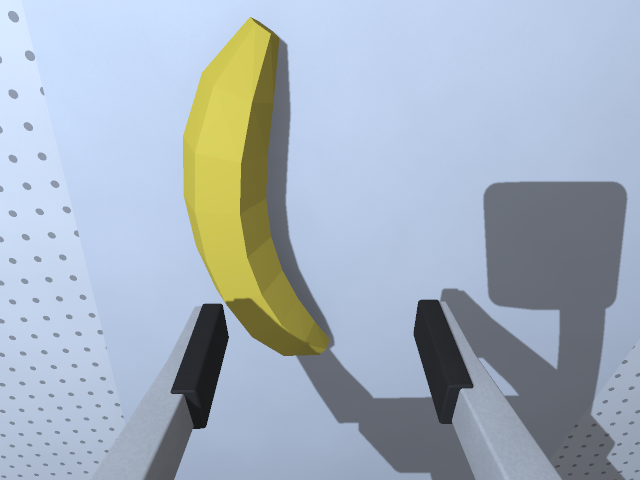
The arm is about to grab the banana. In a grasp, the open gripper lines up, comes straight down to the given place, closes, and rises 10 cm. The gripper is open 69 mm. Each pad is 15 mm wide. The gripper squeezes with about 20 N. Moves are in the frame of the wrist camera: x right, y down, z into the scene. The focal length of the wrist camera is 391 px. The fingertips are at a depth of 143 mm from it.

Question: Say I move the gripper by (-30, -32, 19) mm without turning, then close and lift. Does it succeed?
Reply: Yes

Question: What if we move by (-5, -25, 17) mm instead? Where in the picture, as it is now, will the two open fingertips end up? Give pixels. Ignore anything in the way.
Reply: (223, 250) and (392, 247)

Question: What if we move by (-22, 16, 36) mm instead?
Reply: (197, 339) and (348, 336)
